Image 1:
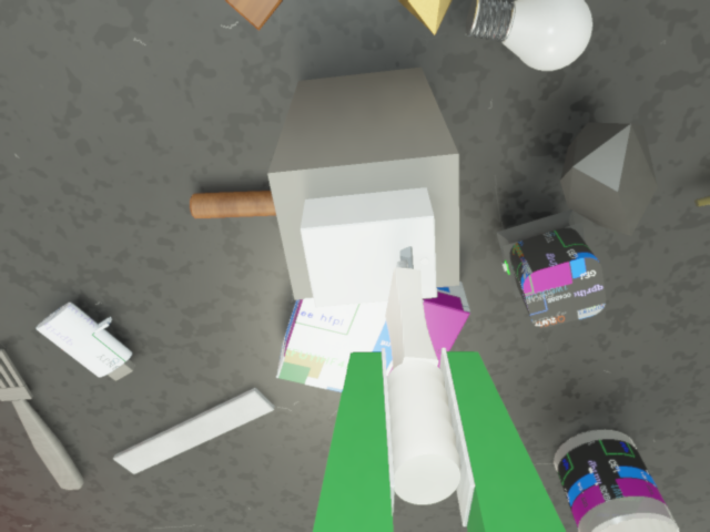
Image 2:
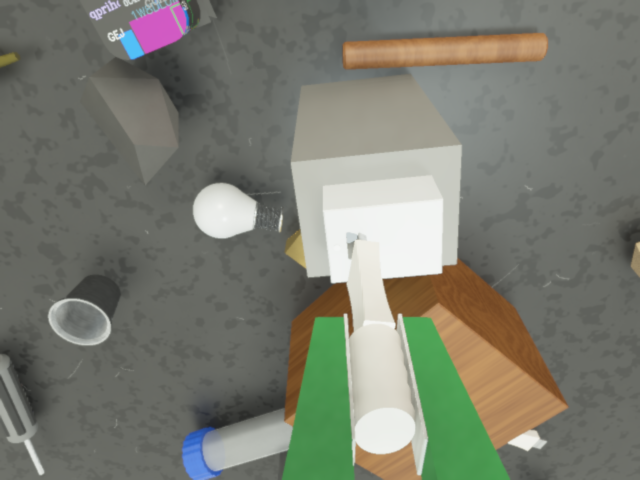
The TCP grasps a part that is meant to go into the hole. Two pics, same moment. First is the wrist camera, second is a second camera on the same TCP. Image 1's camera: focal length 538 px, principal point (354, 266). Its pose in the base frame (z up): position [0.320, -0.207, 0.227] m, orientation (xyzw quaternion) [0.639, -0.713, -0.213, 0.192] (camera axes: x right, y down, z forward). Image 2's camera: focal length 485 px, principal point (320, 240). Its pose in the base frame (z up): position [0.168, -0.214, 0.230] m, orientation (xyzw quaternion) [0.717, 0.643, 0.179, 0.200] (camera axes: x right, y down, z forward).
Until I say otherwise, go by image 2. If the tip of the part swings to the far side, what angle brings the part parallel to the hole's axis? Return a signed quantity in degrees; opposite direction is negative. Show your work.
If it were straight, the part would be seen about 32° from end-on
It's seen about 33° from end-on
Its back end leans 33 - 32 = 1° to the far side, so its tip points to the near side
So: +1
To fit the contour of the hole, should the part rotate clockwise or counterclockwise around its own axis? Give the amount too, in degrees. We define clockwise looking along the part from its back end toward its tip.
counterclockwise, 13°
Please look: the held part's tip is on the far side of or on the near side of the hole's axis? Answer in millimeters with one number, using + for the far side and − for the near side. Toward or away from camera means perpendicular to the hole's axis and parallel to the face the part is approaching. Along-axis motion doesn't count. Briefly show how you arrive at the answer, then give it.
Image 2: tip at (360, 244), hole at (352, 245)
Image 1: tip at (399, 272), hole at (406, 262)
Let g be the gap along the axis, d the offset away from image 2's camera, and s the offset to the right in image 2
s ≈ 2.2 mm
In image 2 it looks -0.1 mm out along the axis: 0.53 g + 0.85 d - 0.01 s = -0.1
In image 1 it looks 2.4 mm out along the axis: 0.55 g - 0.83 d - 0.03 s = 2.4
Solving: g = 2.2 mm, d = -1.5 mm
So: -1.5
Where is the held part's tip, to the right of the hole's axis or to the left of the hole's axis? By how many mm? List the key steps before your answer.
Tip at (360, 244), hole at (352, 245)
Gap along the axis ≈ 2.3 mm
Pushed straight in, it lands at (359, 240)
Its miss has a component of 7.6 px right
Scale that way ≈ 3.46 px/mm
Offset = 7.6 / 3.46 = 2.2 mm
So: right, 2.2 mm
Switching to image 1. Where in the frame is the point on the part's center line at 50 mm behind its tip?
(419, 425)
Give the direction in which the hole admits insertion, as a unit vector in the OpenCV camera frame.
[0.00, -0.55, 0.84]
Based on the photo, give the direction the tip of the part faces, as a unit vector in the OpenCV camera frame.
[0.00, -0.53, 0.85]
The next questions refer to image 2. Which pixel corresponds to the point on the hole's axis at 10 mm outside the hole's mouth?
(354, 265)
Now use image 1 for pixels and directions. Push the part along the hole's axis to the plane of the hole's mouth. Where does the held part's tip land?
(399, 267)
